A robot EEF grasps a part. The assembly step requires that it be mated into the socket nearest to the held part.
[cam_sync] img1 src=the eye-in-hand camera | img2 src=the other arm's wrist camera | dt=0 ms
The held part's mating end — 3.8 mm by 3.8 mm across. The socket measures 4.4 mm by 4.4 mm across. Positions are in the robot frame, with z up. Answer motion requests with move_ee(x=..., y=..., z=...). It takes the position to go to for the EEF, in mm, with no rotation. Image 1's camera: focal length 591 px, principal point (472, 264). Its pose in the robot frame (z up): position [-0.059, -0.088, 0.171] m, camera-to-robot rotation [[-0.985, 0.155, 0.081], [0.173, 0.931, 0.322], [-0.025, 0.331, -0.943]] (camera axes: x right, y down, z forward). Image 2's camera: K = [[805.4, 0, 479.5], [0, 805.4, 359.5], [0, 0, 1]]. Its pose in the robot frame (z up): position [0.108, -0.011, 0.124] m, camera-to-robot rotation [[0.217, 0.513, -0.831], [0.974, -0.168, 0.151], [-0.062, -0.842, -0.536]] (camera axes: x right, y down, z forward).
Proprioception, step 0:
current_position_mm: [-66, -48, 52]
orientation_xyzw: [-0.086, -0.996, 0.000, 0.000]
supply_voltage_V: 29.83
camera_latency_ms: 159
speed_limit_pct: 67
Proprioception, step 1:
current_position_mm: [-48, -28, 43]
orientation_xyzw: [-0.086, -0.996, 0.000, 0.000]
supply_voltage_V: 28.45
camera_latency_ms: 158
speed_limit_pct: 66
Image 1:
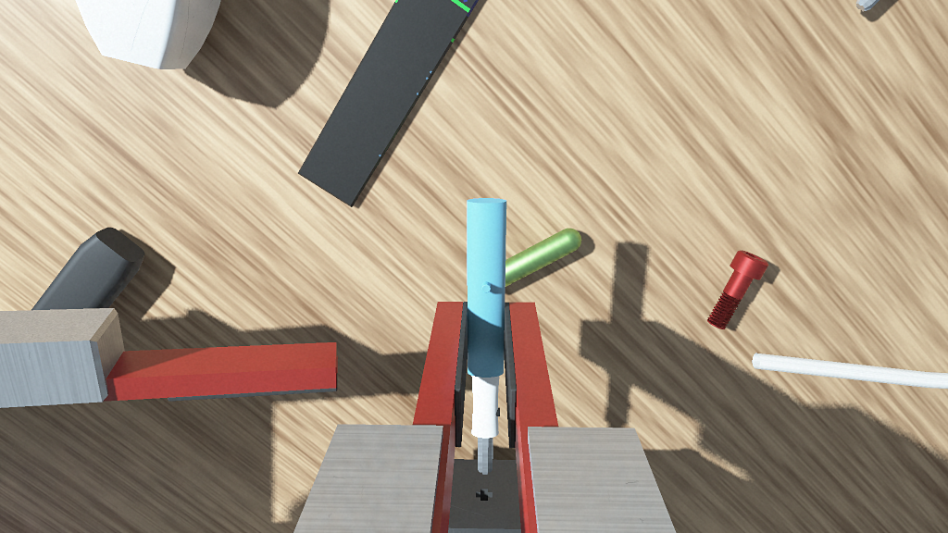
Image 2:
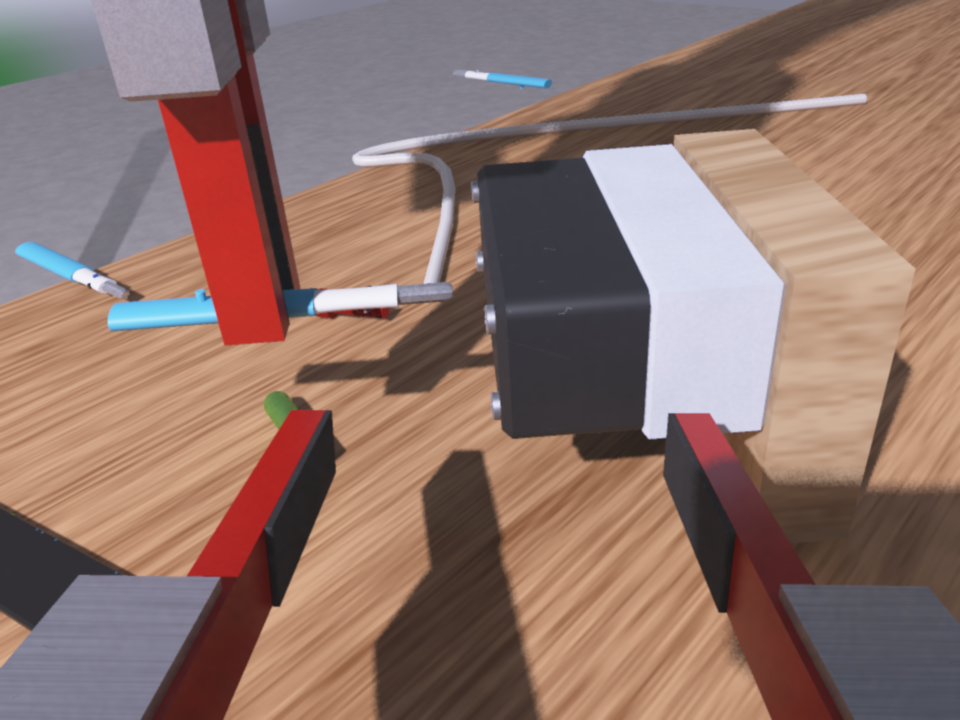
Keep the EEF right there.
move_ee(x=-48, y=-28, z=43)
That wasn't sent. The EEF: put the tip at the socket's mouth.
move_ee(x=-47, y=-21, z=43)
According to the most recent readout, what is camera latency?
158 ms
